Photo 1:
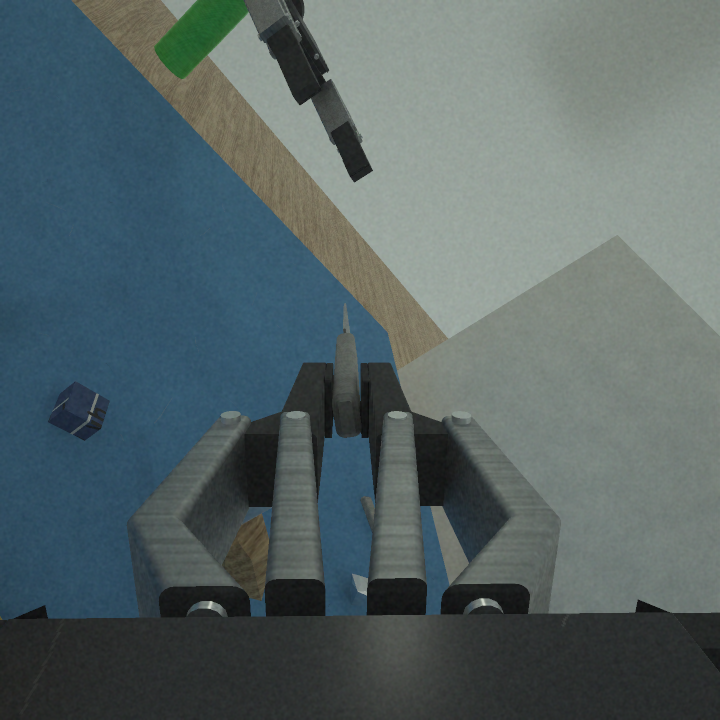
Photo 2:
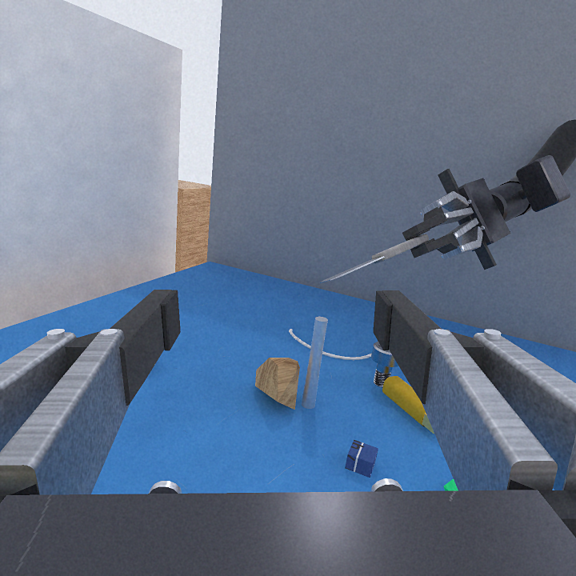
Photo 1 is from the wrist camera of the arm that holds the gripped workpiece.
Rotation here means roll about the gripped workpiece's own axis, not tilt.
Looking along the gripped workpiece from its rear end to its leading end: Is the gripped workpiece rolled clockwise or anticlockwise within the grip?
anticlockwise
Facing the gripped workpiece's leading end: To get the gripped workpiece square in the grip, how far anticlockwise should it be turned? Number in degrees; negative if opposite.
8
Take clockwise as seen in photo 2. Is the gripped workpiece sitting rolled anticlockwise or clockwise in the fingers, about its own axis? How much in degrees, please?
8° clockwise
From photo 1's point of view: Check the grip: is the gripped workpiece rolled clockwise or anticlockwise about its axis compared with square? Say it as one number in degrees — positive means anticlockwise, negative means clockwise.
8
